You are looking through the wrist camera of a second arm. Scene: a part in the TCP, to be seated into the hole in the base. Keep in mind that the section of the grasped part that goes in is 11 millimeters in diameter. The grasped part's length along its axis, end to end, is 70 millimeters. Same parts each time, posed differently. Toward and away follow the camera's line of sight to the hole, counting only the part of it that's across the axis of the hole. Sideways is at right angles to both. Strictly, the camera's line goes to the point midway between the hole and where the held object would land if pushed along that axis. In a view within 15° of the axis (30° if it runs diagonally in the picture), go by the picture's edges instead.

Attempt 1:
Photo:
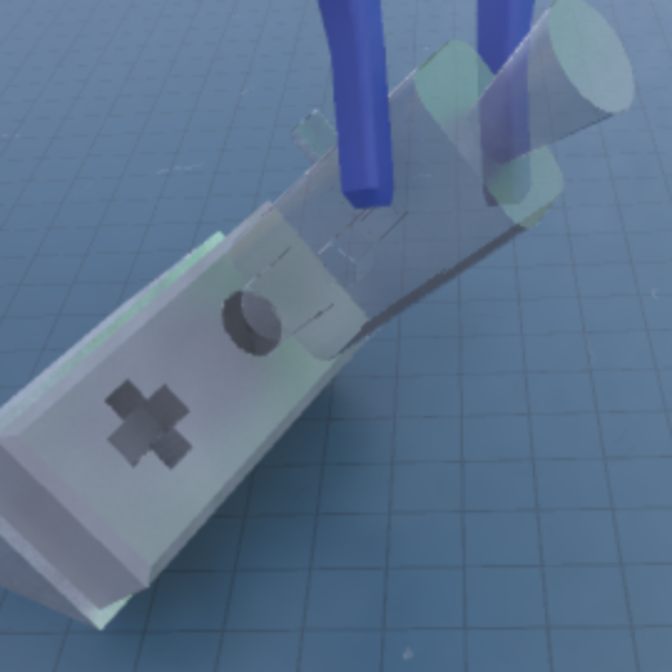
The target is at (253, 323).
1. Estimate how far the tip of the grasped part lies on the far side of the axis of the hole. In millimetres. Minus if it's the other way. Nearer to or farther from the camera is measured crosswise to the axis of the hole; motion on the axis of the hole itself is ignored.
0.0

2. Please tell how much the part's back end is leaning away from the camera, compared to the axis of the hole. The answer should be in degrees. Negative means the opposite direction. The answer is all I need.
+0.4

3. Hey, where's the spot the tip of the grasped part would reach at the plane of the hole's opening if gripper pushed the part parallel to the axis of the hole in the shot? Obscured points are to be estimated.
(253, 323)

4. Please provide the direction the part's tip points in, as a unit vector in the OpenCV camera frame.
[-0.61, 0.25, 0.76]

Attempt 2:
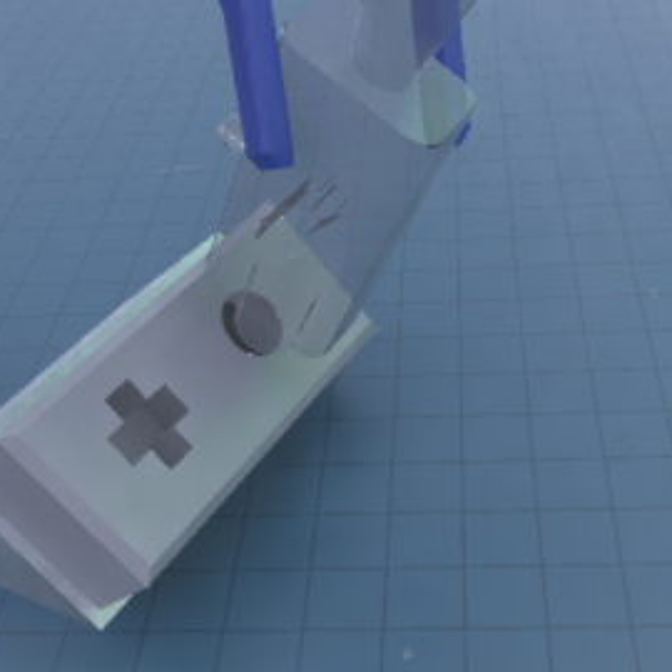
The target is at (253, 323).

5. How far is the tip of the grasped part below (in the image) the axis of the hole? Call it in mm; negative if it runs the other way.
+2.0

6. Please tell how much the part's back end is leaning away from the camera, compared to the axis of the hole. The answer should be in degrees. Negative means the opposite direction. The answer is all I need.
-3.0

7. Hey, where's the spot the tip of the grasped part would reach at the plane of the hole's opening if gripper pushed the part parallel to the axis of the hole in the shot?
(257, 334)

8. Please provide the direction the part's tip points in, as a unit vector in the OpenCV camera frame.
[-0.36, 0.43, 0.82]

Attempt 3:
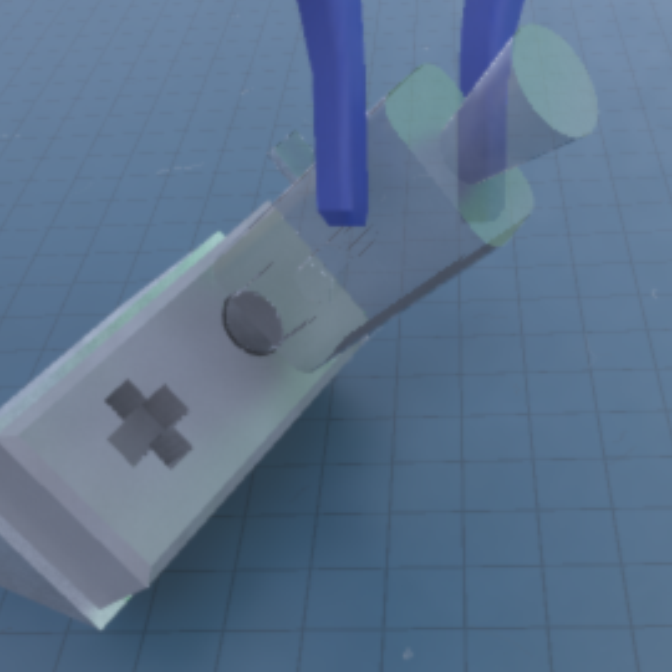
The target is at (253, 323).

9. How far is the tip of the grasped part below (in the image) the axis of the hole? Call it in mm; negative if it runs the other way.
0.0

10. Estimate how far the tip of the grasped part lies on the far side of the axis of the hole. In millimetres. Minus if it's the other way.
0.0

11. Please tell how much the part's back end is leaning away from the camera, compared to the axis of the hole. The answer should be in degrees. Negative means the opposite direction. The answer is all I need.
0.0

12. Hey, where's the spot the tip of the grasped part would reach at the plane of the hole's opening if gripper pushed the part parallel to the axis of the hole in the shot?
(253, 323)

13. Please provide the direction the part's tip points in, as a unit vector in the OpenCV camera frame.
[-0.60, 0.24, 0.76]

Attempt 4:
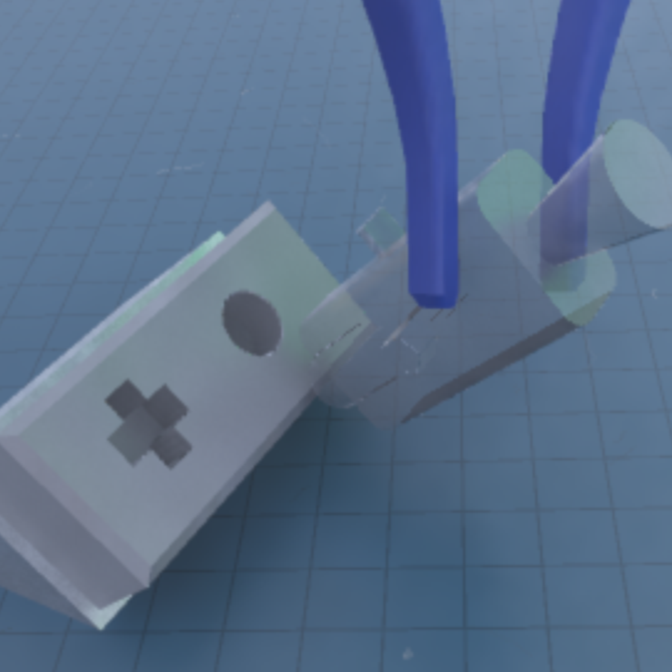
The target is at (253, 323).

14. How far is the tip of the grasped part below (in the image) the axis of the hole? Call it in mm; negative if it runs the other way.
+15.8

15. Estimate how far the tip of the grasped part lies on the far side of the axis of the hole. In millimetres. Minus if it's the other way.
+6.5

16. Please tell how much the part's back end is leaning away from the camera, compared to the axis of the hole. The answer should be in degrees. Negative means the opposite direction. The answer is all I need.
-2.1

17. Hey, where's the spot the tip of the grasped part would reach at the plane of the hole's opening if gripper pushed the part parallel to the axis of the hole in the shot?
(330, 382)

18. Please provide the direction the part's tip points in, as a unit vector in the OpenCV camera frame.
[-0.57, 0.24, 0.79]

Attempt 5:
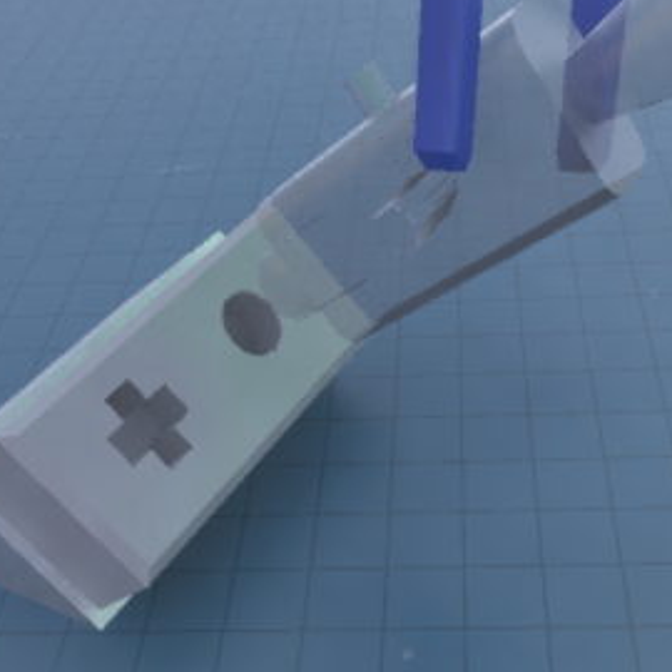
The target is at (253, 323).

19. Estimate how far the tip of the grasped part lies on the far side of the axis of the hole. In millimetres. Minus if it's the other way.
-6.7

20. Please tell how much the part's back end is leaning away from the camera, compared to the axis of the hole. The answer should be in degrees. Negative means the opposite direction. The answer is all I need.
+6.3

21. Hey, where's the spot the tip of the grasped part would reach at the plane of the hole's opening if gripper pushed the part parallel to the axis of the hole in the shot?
(224, 336)

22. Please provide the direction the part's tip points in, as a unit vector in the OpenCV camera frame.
[-0.70, 0.25, 0.67]

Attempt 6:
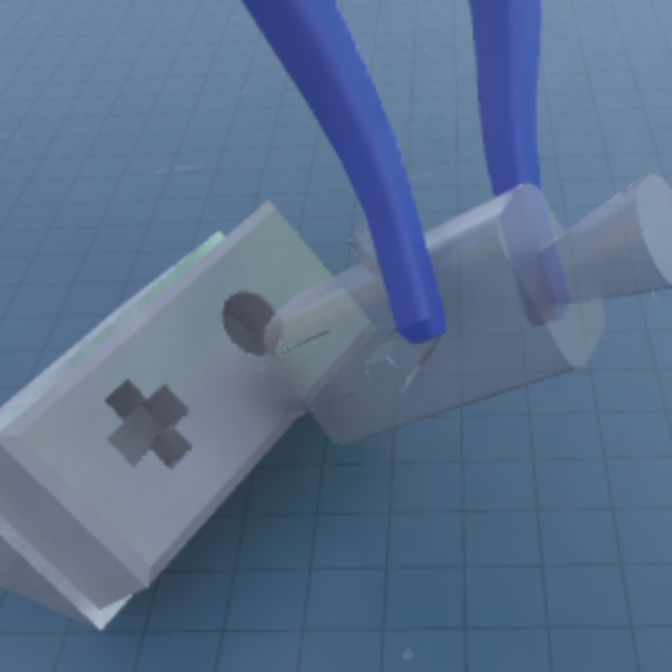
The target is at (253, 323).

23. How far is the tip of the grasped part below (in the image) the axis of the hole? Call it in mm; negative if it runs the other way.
+11.4

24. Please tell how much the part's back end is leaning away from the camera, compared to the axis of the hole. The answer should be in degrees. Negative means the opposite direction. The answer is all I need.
+5.5

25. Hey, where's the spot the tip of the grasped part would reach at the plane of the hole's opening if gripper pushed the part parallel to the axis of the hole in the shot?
(280, 388)

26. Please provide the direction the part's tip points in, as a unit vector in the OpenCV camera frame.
[-0.73, 0.18, 0.66]
